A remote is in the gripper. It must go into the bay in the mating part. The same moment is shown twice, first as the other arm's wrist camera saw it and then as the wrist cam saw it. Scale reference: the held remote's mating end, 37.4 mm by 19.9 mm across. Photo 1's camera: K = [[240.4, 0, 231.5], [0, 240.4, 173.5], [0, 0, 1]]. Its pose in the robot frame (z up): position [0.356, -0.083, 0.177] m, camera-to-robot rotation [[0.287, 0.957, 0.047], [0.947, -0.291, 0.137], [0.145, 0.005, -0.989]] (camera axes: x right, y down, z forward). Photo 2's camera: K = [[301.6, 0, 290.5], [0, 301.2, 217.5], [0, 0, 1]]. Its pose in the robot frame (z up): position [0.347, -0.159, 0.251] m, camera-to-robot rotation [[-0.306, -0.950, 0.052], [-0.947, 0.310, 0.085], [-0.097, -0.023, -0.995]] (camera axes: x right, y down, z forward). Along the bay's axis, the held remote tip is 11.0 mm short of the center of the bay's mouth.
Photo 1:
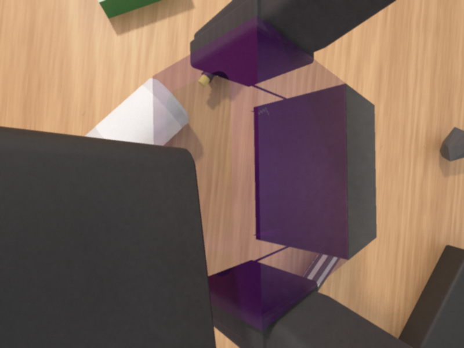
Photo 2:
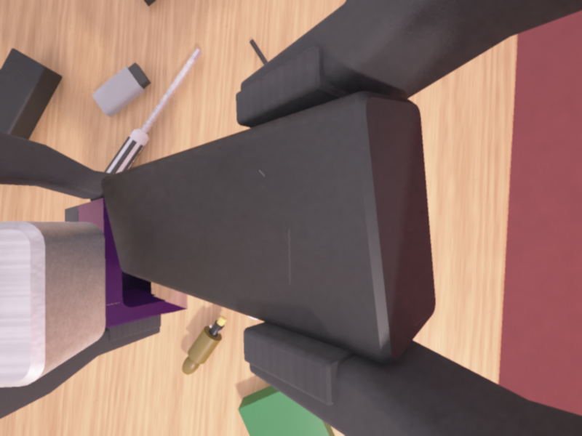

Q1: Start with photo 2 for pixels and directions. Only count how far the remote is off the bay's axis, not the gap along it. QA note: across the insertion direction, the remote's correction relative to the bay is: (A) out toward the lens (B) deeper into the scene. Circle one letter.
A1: B
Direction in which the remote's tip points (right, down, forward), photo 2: [-0.72, 0.00, 0.69]
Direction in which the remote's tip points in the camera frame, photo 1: [0.69, 0.02, 0.72]
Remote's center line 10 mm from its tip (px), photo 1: (103, 298)
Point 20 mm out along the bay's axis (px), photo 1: (90, 176)
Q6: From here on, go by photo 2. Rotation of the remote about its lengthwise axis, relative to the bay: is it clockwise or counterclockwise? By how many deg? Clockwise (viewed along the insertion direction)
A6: 11 degrees counterclockwise
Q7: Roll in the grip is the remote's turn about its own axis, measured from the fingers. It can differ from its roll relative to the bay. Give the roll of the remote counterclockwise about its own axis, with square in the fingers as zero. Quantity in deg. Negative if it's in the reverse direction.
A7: 11
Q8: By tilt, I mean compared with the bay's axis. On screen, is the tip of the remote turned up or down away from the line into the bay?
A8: up
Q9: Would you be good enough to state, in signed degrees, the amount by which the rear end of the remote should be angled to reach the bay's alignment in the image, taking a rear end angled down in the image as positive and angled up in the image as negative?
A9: -2°
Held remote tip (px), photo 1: (171, 275)
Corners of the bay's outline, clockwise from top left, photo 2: (120, 213), (172, 213), (174, 298), (122, 309)
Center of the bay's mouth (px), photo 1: (194, 174)
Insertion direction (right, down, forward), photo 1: [0.69, -0.01, 0.73]
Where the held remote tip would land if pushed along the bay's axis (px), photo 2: (128, 222)
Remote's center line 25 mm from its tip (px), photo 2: (165, 221)
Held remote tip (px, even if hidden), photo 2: (138, 221)
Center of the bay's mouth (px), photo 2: (149, 258)
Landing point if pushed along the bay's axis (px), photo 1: (222, 257)
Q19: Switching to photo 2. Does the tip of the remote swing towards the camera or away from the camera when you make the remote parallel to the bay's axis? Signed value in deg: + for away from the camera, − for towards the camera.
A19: 0
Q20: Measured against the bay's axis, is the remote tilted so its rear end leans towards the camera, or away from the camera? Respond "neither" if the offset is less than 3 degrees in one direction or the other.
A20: neither
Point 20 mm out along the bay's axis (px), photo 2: (169, 261)
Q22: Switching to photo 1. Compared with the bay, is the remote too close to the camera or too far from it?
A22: Too close
